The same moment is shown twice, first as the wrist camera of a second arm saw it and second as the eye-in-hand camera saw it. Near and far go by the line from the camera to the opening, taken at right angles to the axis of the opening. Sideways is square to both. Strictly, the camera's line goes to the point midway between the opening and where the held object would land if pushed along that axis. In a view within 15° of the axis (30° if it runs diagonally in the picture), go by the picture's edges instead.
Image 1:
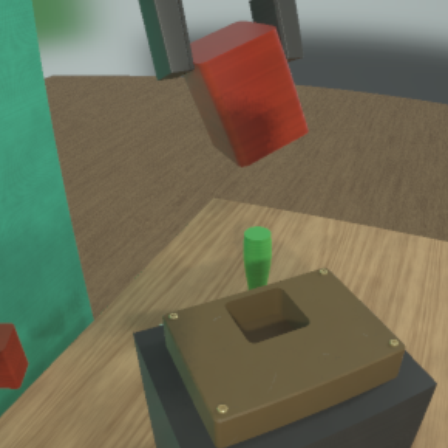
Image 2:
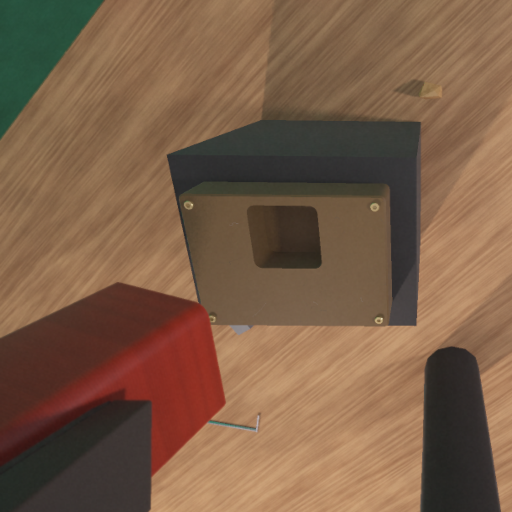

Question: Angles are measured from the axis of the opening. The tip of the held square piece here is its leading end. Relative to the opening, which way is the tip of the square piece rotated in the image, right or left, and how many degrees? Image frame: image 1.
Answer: Right, 17 degrees
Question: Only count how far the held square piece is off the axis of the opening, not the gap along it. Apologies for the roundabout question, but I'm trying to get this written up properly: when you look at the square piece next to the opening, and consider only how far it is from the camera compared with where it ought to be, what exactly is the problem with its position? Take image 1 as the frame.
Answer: It's too far from the camera
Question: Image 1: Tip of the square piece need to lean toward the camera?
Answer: Yes
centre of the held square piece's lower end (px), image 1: (258, 137)
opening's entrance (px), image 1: (266, 313)
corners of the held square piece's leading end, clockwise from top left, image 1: (210, 143), (272, 110), (312, 130), (242, 169)
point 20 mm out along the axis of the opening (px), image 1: (267, 283)
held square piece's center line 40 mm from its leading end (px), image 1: (228, 56)
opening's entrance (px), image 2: (285, 237)
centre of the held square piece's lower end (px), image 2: (169, 345)
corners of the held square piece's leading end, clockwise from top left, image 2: (109, 279), (206, 304), (227, 411), (137, 379)
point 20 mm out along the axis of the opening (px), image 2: (270, 256)
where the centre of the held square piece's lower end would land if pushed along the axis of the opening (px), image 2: (283, 218)
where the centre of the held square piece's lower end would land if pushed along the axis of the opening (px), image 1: (258, 302)
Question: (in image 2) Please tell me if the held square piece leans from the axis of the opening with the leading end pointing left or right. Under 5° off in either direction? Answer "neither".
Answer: right
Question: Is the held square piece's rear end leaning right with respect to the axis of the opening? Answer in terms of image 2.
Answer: no
